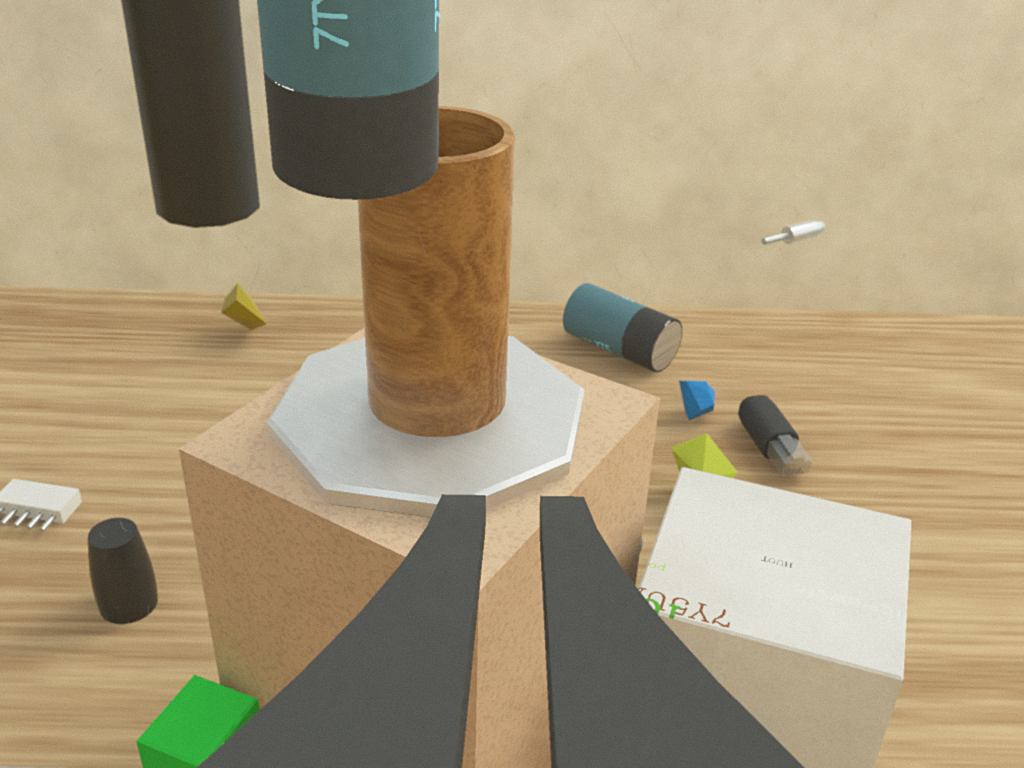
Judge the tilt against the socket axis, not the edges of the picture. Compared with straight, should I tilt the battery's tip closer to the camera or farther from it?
Closer to the camera.

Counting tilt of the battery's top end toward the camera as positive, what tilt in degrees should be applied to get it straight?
-3°

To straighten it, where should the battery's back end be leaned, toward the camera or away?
It should be leaned away from the camera.

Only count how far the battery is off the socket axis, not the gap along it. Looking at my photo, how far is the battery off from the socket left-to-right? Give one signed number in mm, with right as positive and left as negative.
-13.8 mm

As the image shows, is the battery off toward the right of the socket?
No

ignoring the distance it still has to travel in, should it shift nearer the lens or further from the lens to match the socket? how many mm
further from the lens, 35.7 mm

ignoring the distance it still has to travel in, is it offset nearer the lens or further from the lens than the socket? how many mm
nearer the lens, 35.7 mm
